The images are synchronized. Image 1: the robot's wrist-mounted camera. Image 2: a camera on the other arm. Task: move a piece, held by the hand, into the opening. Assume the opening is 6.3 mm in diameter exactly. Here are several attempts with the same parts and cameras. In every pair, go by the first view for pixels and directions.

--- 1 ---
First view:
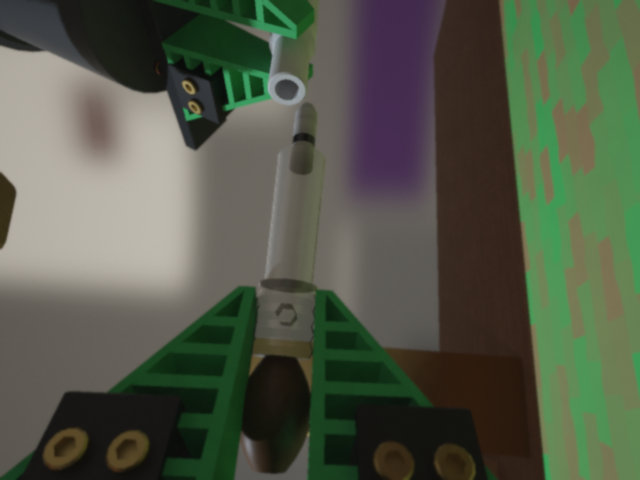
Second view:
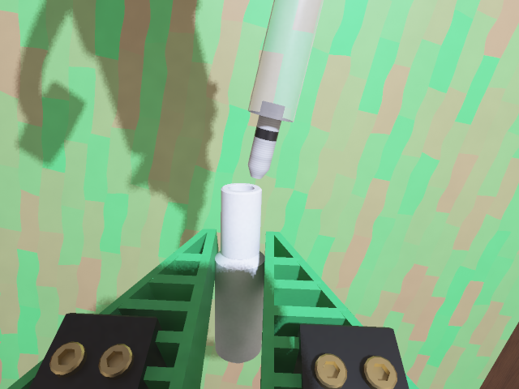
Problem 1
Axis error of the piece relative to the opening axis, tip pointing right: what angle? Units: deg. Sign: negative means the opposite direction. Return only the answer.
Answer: 1
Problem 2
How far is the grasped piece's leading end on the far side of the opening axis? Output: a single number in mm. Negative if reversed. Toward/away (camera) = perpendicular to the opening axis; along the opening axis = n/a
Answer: 2.8
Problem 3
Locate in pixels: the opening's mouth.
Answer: [287, 90]

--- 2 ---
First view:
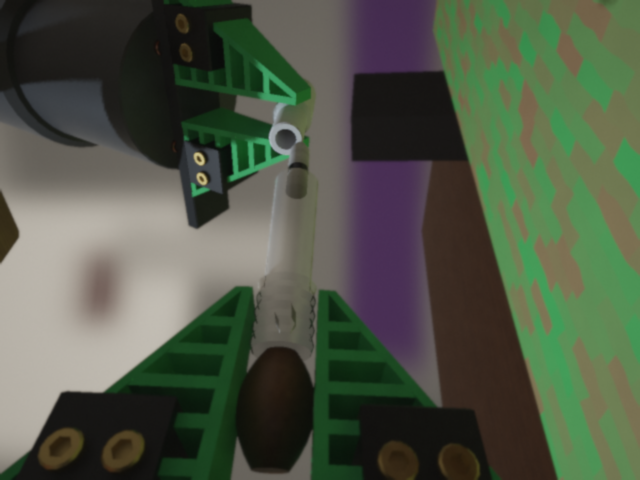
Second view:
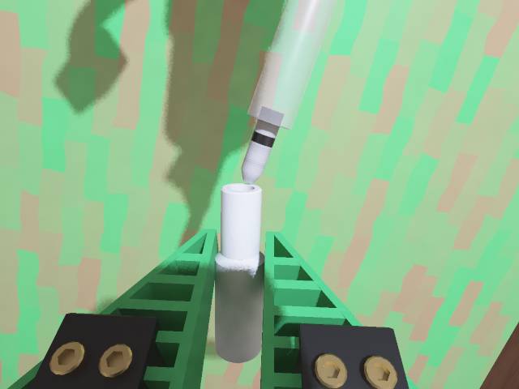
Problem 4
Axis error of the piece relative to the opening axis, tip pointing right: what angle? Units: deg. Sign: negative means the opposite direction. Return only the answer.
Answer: -5
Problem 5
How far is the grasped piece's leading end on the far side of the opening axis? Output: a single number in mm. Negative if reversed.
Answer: 0.4
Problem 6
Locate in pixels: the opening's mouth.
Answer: [286, 139]
